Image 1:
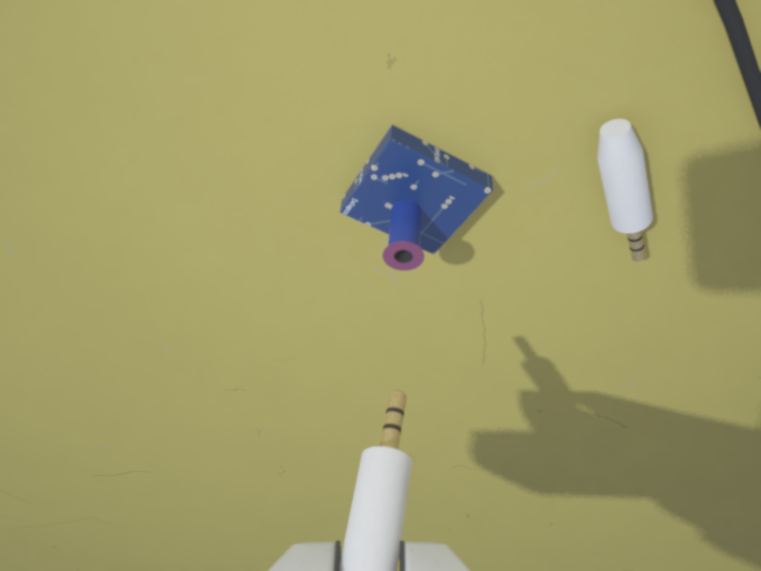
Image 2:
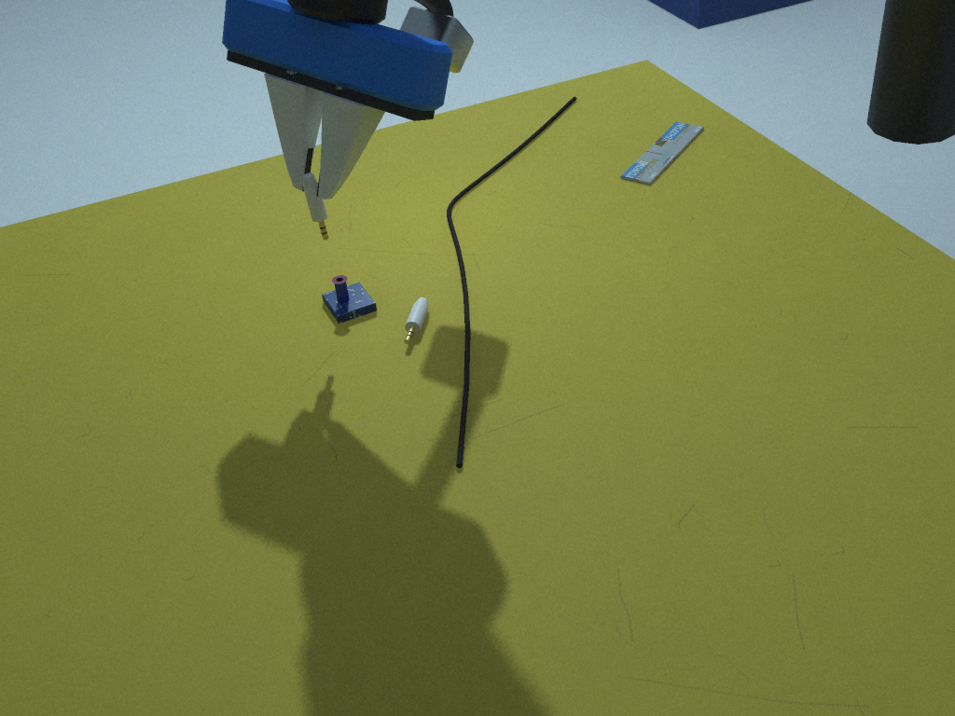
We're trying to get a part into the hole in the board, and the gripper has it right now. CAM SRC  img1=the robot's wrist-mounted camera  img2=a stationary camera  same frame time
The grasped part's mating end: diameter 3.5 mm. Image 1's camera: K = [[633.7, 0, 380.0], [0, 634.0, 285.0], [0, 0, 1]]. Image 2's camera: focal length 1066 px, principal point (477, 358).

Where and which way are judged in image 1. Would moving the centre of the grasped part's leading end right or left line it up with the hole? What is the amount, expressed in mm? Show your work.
Tip at (398, 393), hole at (403, 256)
Gap along the axis ≈ 31.9 mm
Pushed straight in, it lands at (404, 273)
Its miss has a component of 2.3 px right
Scale that way ≈ 4.42 px/mm
Offset = 2.3 / 4.42 = 0.5 mm
Answer: left, 0.5 mm
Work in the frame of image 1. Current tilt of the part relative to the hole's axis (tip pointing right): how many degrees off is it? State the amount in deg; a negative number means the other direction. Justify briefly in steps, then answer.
Tip at (398, 393)
30 mm back along its center line: (371, 548)
If it were straight, that would be at (390, 549)
The difference has a component of 18.5 px left
At about 6.05 px/mm, that's 18.5 / 6.05 = 3.1 mm
Its tail end leans asin(3.1 / 30) = 6° that way, so its tip points right
Answer: +6
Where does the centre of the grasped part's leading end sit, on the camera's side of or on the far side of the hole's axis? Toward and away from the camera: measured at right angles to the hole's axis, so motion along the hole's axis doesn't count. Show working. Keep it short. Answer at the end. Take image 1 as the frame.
Image 1: tip at (398, 393), hole at (403, 256)
Image 2: tip at (325, 239), hole at (339, 279)
Let g be the gap along the axis, d the offset away from image 1's camera, and s the offset to the right in image 1
s ≈ 0.5 mm
In image 1 it looks 26.8 mm out along the axis: 0.72 g + 0.7 d = 26.8
In image 2 it looks 24.3 mm out along the axis: 0.84 g - 0.38 d - 0.4 s = 24.3
Solving: g = 31.7 mm, d = 5.7 mm
Answer: far side
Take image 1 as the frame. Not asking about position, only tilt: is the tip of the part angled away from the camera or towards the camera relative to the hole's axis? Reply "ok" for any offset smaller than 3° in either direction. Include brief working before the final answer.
If it were straight, the part would be seen about 58° from end-on
It's seen about 59° from end-on
Its tail end leans 59 - 58 = 1° away from the camera, so its tip points towards the camera
Answer: ok
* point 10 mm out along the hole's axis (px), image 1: (401, 290)
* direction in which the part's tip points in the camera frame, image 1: [0.17, -0.75, 0.64]
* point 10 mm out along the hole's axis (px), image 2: (337, 265)
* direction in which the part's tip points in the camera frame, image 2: [0.16, 0.80, 0.58]
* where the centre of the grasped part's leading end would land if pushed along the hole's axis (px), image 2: (334, 284)
